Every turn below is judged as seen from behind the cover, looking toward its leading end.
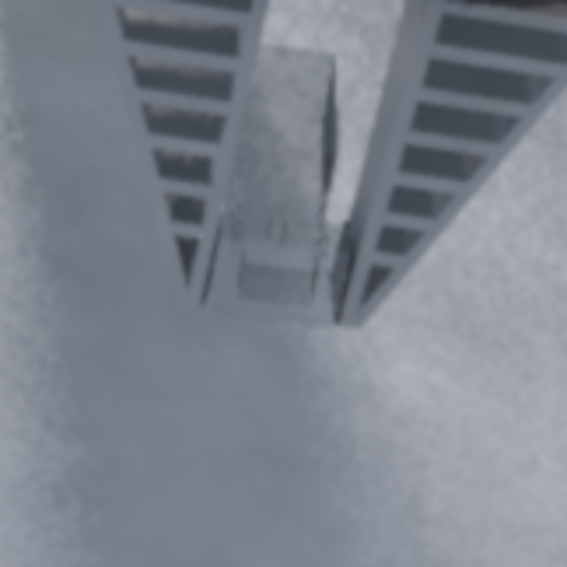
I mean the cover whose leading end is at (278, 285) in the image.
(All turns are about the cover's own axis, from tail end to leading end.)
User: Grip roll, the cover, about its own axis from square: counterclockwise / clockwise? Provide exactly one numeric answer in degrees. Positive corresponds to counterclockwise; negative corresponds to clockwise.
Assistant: -3
